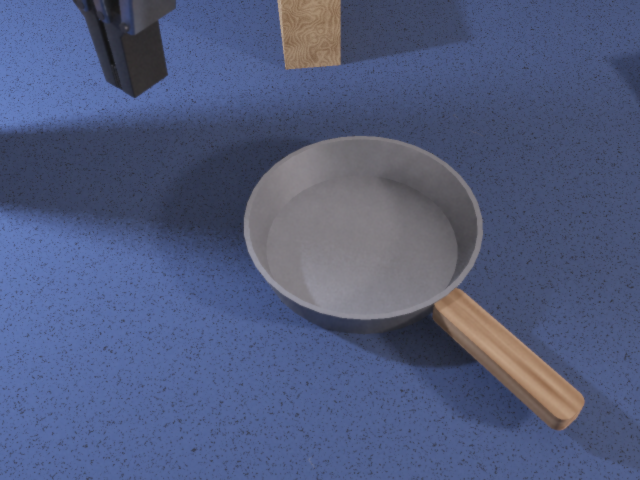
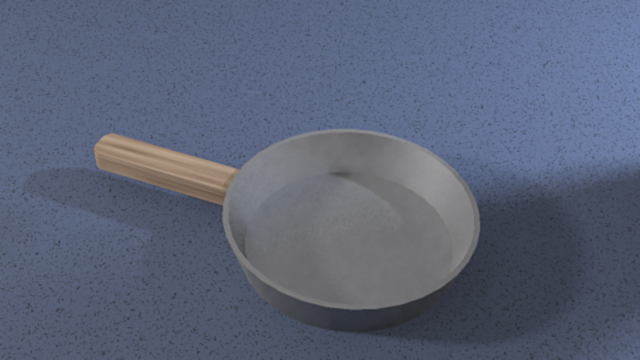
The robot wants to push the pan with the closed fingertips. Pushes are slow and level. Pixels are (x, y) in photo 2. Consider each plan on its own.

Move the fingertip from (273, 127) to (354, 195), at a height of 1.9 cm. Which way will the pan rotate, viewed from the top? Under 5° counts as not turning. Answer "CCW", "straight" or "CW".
CW

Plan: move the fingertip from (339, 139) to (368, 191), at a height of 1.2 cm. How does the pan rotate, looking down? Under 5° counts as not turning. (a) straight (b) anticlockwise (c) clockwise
c

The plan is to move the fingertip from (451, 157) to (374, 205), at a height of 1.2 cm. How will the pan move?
It slides along with almost no turn.

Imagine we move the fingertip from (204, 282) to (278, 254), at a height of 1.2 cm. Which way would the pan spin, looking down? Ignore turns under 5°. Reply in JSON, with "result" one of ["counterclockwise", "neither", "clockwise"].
{"result": "neither"}

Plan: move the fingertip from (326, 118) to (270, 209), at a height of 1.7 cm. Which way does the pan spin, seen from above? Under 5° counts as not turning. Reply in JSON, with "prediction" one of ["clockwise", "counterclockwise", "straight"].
{"prediction": "counterclockwise"}

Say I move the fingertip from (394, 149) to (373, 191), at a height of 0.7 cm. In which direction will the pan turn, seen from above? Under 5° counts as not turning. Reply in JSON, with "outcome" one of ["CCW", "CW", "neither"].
{"outcome": "neither"}
